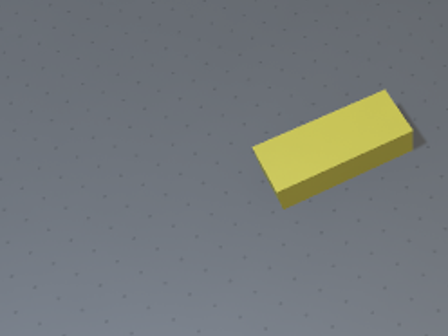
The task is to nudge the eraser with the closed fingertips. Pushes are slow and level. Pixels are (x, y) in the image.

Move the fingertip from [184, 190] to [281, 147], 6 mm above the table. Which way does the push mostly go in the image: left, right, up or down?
right

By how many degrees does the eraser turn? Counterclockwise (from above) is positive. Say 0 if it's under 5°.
-9
